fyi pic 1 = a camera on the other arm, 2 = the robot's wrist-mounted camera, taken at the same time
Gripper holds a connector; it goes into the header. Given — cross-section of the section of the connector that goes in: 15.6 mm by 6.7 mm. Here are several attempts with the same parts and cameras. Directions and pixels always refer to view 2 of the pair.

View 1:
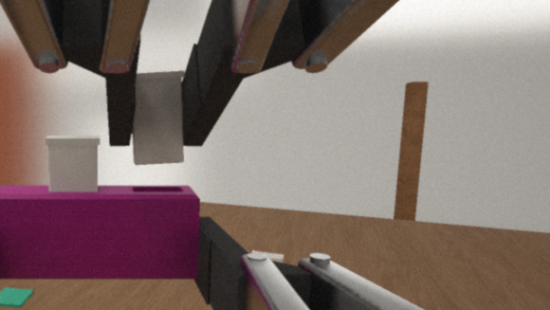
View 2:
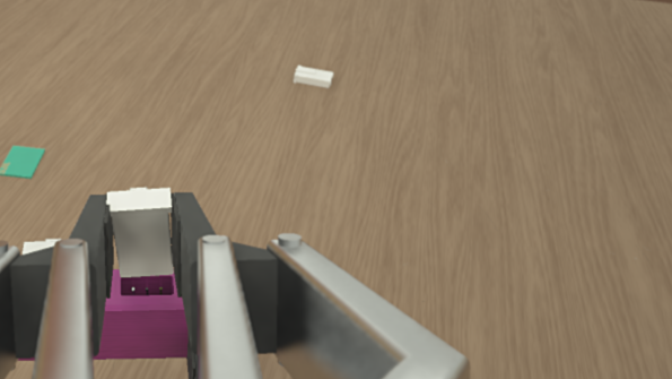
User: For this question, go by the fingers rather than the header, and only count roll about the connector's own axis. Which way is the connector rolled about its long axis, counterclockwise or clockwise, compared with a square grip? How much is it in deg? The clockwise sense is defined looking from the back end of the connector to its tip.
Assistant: 0°
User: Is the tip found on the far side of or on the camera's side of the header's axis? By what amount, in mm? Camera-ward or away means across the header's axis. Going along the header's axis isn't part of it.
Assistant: 0.3 mm to the camera's side
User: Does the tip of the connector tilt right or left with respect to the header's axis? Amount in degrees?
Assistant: 3° right
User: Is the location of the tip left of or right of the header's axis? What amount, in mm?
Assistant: 0.0 mm
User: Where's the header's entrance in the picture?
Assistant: [146, 285]

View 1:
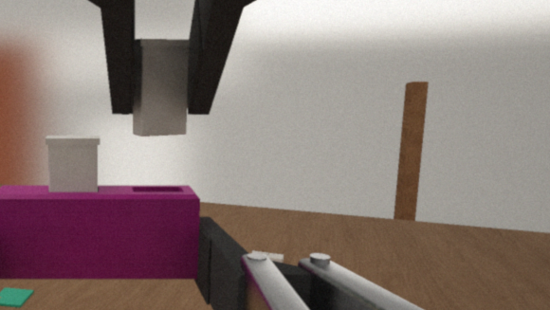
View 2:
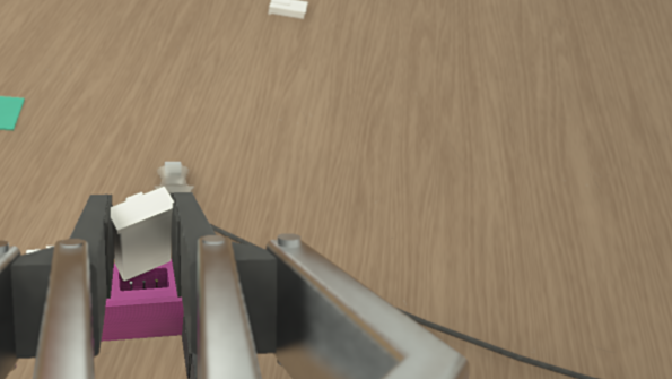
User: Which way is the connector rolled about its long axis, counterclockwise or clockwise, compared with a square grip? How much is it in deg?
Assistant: 24° counterclockwise
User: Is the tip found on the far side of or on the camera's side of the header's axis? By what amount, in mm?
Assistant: 4.4 mm to the camera's side
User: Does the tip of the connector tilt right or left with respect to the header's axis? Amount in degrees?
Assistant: 0°
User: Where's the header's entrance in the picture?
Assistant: [143, 279]

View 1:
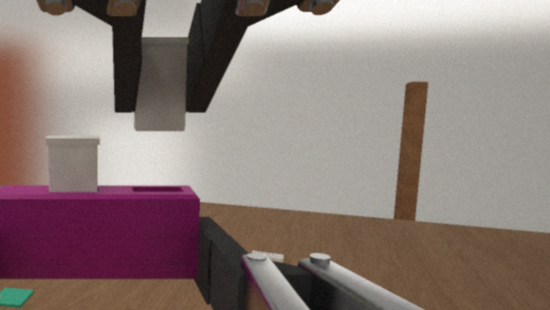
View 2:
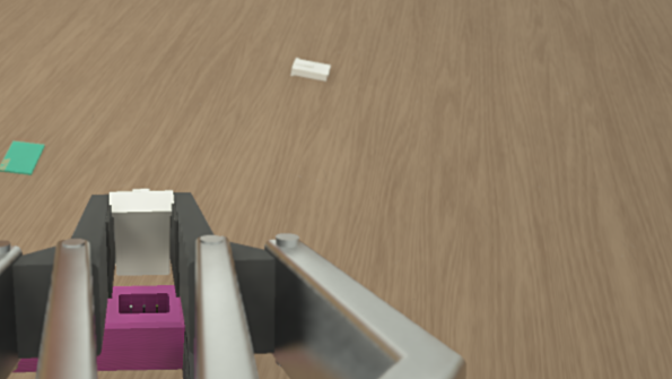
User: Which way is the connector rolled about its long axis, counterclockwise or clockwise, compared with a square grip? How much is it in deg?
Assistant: 0°
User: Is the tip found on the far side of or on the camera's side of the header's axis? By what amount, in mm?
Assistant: 0.0 mm
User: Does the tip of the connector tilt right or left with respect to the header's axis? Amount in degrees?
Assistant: 0°
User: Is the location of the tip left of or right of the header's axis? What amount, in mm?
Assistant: 0.0 mm
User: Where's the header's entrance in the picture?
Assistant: [143, 303]

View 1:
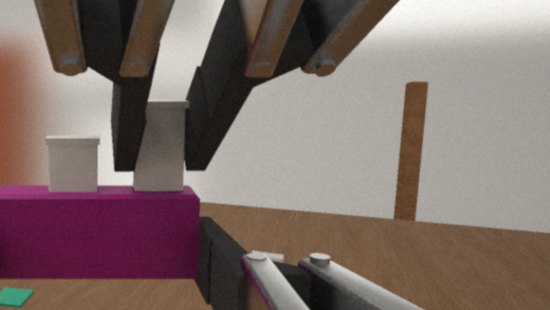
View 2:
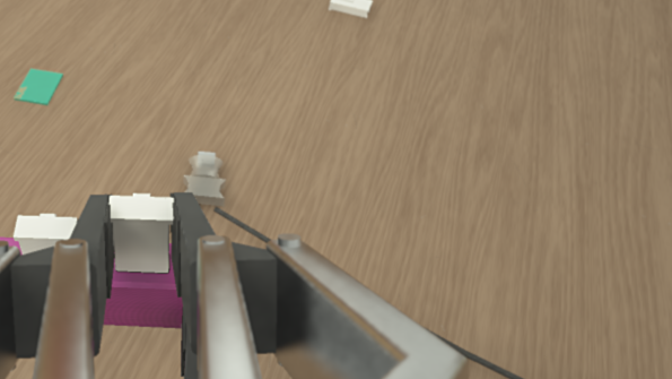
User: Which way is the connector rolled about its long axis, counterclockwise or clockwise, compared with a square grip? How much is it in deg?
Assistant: 4° clockwise
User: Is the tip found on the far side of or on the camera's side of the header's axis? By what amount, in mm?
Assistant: 0.2 mm to the camera's side
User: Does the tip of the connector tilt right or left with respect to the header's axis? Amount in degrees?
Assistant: 0°
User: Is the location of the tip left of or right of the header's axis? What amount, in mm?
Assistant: 0.1 mm left
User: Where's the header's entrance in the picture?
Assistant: [142, 261]

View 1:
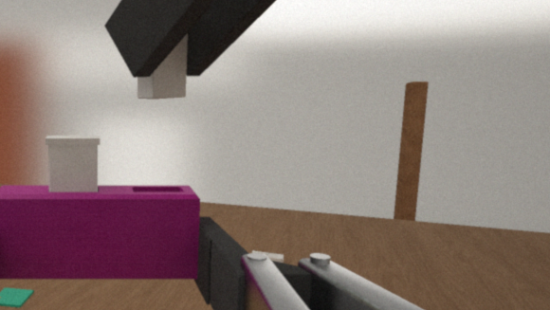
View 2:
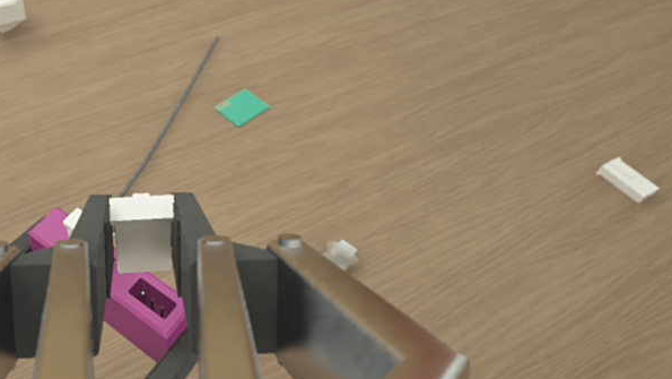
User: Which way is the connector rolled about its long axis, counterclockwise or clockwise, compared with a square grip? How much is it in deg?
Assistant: 2° counterclockwise
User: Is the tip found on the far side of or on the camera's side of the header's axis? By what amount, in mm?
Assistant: 3.4 mm to the camera's side
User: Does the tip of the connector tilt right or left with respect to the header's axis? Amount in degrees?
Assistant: 0°
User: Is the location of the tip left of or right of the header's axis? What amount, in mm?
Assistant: 2.6 mm left
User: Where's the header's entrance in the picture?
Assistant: [152, 298]

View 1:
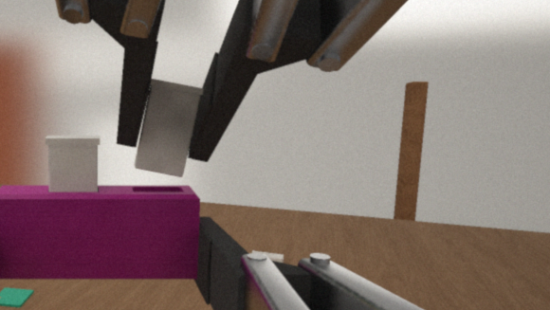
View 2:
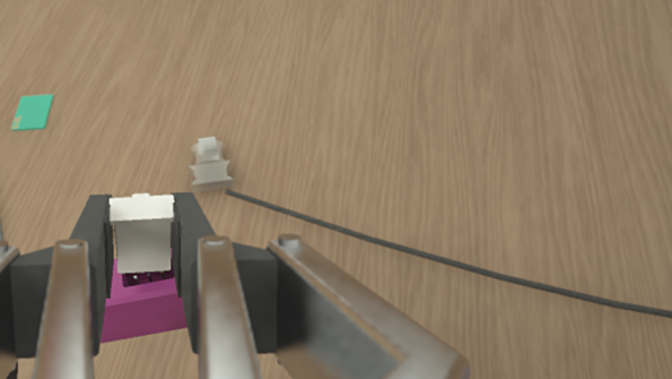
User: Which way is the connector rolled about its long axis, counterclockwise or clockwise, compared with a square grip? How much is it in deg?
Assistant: 2° counterclockwise
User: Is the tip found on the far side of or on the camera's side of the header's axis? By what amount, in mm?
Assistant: 0.2 mm to the far side
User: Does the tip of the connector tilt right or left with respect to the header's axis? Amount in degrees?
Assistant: 11° left
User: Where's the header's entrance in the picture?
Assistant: [147, 272]
